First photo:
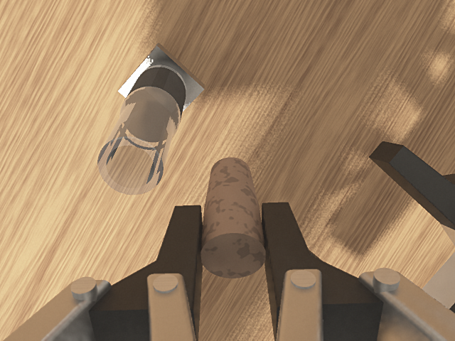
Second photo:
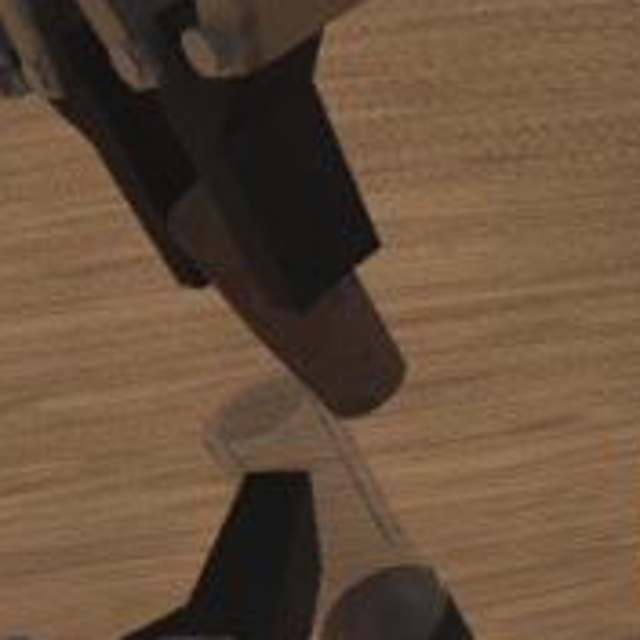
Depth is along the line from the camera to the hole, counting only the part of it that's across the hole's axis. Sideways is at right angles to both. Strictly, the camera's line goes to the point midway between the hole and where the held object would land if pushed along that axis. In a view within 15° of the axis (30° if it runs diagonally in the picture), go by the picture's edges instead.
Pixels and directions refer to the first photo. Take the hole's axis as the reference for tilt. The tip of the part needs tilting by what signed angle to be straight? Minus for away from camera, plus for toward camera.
-9°
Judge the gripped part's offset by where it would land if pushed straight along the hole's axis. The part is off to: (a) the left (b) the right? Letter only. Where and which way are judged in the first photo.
b
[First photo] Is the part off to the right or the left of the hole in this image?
The right
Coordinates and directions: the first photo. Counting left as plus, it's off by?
-30 mm
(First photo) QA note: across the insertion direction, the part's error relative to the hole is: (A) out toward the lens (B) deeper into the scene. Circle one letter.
A
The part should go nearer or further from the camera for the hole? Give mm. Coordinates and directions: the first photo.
Further, 10 mm.
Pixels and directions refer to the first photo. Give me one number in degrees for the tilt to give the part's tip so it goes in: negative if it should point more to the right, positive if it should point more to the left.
-2°
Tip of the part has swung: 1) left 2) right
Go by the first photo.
1
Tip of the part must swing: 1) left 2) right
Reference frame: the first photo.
2
